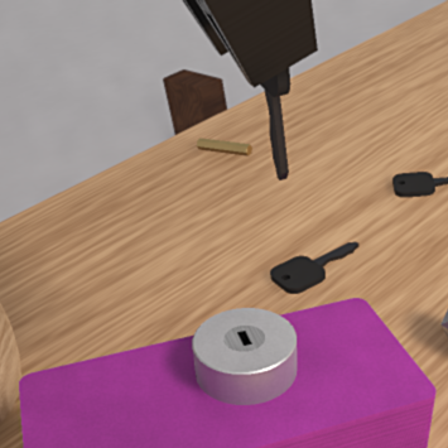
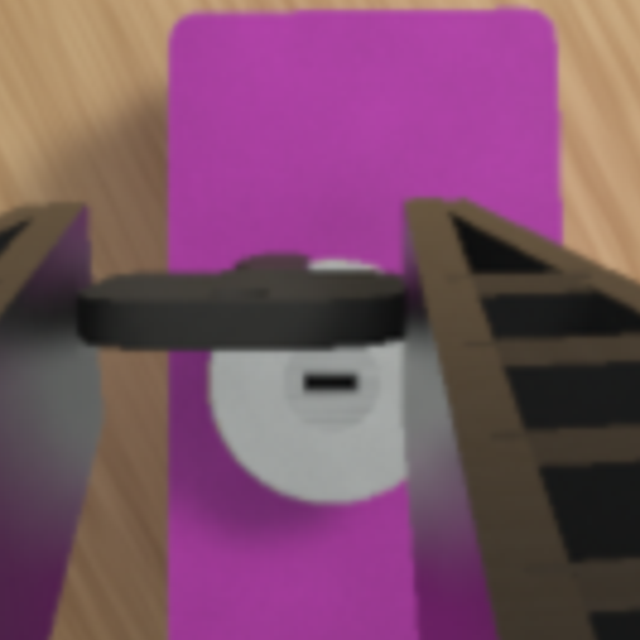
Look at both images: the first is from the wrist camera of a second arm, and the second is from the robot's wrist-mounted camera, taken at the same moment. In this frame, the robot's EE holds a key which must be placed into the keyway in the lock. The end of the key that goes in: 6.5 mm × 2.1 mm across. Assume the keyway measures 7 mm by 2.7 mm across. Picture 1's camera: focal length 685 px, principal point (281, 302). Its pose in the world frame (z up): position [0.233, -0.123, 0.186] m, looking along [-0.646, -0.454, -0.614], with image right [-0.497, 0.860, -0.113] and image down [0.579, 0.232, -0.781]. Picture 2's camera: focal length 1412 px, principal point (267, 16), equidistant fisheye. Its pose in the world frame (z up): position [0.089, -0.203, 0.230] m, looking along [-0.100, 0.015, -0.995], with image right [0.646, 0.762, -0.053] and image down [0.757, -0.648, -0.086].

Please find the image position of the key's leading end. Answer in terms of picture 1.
(282, 178)
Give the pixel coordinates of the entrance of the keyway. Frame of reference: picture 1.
(244, 338)
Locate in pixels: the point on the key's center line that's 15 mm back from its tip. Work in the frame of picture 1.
(275, 125)
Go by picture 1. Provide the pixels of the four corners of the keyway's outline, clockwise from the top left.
(236, 332), (245, 330), (252, 344), (243, 346)
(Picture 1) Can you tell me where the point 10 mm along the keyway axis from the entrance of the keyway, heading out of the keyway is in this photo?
(242, 311)
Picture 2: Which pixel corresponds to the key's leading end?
(275, 264)
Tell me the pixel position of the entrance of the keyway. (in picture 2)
(331, 382)
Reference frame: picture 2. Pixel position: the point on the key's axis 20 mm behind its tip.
(261, 284)
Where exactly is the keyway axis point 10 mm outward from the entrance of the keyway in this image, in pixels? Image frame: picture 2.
(331, 388)
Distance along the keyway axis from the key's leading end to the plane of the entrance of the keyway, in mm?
47.7 mm
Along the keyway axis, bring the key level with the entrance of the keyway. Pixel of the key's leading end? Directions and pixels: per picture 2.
(293, 269)
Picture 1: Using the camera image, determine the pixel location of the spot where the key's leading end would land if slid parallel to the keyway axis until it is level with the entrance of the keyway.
(284, 318)
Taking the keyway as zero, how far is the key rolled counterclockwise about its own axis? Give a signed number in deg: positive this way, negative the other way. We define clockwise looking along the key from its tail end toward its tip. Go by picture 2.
0
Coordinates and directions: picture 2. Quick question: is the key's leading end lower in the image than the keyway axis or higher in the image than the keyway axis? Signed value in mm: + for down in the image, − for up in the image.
-14.6
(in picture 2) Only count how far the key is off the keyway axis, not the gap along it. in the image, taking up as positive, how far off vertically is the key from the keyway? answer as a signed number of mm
+14.6 mm
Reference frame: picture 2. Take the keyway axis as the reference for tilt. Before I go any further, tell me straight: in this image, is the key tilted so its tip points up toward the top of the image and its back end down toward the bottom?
Yes
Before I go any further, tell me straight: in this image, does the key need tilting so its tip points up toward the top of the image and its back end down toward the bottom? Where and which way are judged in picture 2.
No
